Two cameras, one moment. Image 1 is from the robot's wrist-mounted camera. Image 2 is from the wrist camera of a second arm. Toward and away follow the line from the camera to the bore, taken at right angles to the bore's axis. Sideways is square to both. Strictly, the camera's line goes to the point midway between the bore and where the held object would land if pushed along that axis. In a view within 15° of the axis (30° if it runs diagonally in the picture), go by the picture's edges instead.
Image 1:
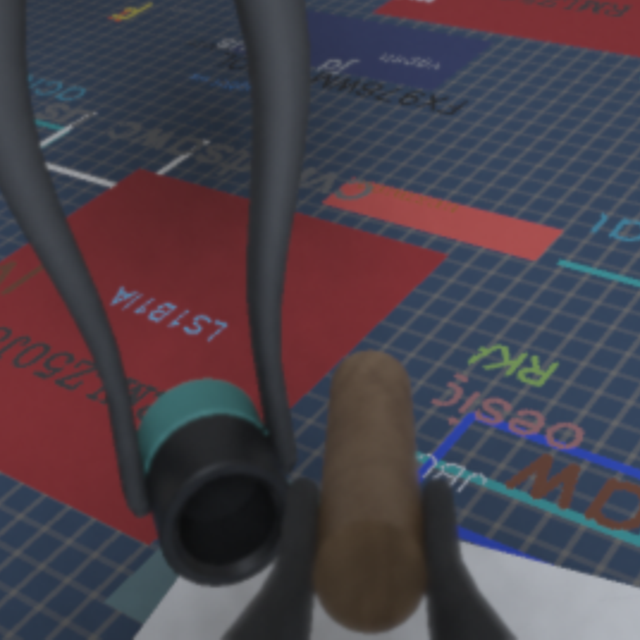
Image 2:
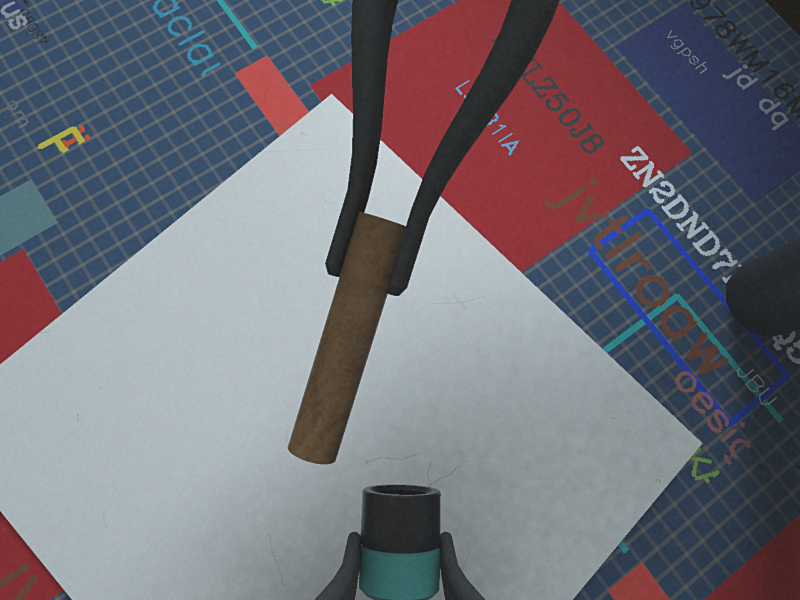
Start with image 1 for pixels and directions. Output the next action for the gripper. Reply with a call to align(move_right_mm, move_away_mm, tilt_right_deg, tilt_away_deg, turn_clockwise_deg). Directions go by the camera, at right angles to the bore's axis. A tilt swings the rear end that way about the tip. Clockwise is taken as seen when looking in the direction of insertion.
align(-24.9, 15.8, 12, 18, 0)
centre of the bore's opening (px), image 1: (229, 525)
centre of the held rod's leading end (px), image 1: (370, 391)
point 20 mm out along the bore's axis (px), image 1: (262, 620)
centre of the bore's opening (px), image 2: (401, 489)
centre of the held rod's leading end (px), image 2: (311, 452)
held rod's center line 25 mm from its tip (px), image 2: (345, 344)
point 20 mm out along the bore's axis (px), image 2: (403, 409)
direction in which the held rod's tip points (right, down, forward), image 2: [-0.30, 0.95, 0.08]
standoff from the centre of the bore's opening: 10.4 mm
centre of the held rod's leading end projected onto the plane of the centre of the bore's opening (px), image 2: (309, 502)
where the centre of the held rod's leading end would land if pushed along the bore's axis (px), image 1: (348, 353)
